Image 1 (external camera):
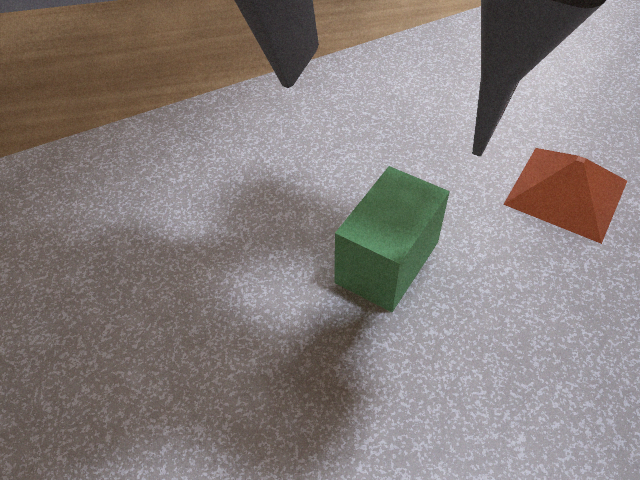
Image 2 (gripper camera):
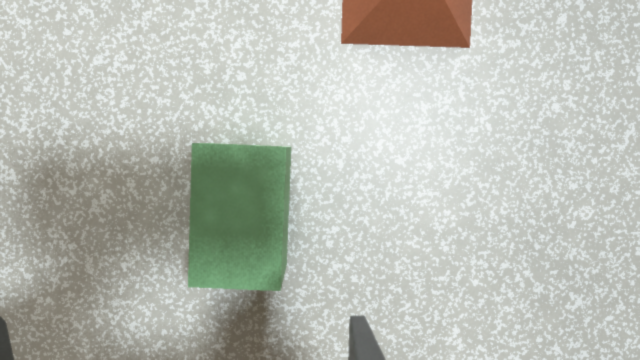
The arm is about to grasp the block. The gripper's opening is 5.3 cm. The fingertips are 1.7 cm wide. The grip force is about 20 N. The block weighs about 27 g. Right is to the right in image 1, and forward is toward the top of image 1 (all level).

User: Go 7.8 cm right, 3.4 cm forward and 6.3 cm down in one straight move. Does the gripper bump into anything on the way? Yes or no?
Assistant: No
